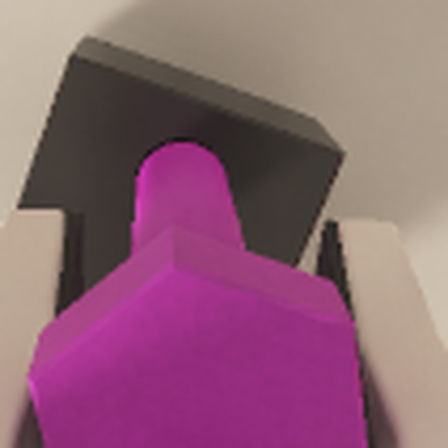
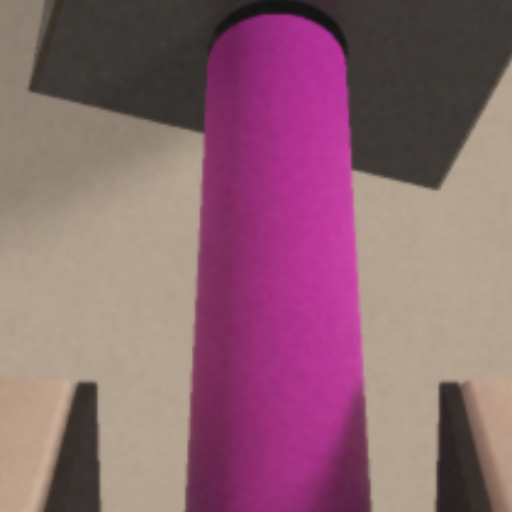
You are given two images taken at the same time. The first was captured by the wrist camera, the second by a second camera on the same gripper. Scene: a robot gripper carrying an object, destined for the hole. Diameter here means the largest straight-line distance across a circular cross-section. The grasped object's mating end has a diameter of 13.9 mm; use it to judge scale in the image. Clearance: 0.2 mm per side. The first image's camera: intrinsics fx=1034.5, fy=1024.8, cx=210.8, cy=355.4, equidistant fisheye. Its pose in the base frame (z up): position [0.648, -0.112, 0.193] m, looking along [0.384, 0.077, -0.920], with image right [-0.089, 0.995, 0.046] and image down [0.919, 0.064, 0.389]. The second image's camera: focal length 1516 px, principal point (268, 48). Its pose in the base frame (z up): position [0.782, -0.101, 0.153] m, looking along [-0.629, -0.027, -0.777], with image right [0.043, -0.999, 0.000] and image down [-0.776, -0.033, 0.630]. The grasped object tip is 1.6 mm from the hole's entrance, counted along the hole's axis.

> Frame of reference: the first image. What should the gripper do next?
It's lined up and straight, so slide it straight in.
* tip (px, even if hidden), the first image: (181, 184)
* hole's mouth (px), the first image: (180, 182)
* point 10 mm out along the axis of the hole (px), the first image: (181, 197)
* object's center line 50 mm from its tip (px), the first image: (191, 289)
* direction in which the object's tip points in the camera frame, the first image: [-0.05, -0.39, 0.92]
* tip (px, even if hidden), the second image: (276, 64)
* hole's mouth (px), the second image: (278, 54)
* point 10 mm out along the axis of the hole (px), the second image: (278, 120)
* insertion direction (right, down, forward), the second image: [0.00, -0.63, 0.78]
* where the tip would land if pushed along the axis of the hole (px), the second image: (276, 54)
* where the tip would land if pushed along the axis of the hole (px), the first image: (181, 182)
